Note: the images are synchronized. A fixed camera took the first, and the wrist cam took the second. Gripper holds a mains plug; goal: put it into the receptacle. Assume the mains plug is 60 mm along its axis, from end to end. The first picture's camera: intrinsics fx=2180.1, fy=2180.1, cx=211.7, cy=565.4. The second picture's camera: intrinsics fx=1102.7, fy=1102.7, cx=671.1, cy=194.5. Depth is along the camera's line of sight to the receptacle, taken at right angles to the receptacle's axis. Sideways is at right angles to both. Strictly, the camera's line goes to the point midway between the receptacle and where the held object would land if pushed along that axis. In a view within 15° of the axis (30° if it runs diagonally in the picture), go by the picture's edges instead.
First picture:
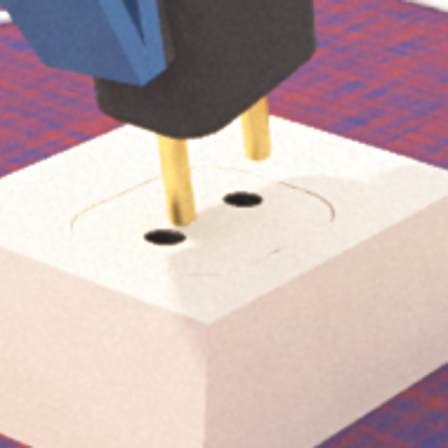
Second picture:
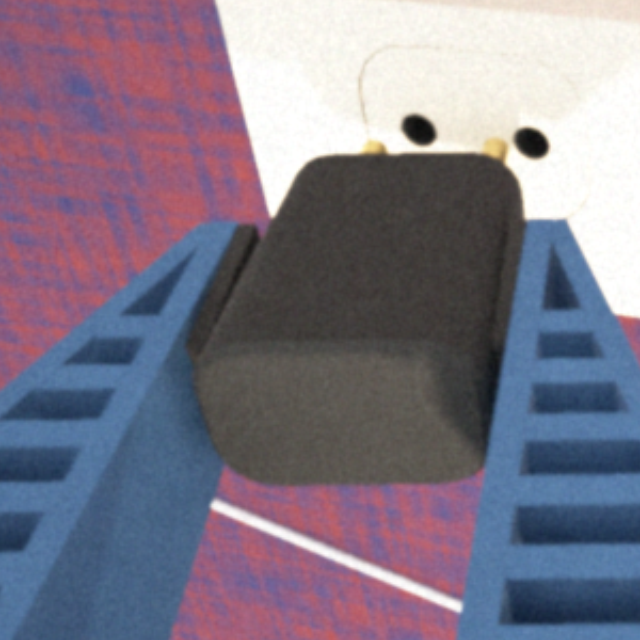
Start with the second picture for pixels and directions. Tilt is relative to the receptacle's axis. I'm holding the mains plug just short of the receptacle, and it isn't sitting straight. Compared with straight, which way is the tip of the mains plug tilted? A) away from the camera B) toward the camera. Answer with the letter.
A
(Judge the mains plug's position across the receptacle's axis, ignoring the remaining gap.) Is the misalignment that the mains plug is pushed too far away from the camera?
Yes
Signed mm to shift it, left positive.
-3.6 mm
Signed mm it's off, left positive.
3.6 mm
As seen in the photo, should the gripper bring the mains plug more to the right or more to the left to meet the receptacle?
It should bring it more to the right.
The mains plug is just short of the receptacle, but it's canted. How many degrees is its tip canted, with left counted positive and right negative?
+11°
